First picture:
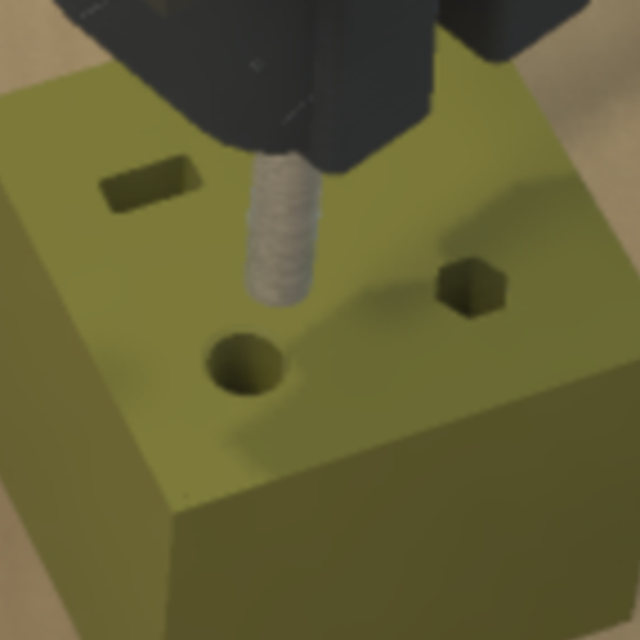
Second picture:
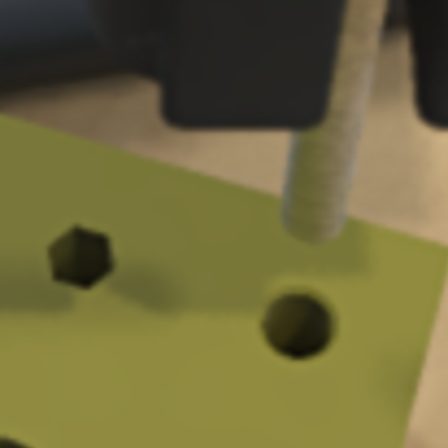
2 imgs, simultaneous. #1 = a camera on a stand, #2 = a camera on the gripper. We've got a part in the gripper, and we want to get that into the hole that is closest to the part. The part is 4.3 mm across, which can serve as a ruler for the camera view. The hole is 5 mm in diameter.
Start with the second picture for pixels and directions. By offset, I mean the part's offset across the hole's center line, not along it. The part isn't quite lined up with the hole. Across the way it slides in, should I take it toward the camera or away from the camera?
toward
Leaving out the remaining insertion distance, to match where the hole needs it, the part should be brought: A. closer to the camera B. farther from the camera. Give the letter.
A
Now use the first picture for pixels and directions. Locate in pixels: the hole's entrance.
(246, 360)
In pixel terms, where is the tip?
(277, 284)
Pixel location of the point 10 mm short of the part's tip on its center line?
(286, 186)
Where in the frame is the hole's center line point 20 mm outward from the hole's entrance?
(263, 168)
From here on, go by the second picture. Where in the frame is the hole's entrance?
(298, 323)
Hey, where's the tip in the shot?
(312, 217)
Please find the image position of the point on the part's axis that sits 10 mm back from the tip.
(324, 139)
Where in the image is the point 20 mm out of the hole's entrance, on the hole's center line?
(320, 180)
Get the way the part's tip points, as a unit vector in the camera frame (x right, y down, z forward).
[0.00, 0.58, 0.81]
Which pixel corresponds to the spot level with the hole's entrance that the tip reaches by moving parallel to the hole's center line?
(300, 291)
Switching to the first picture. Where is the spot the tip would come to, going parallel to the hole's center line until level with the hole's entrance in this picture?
(267, 386)
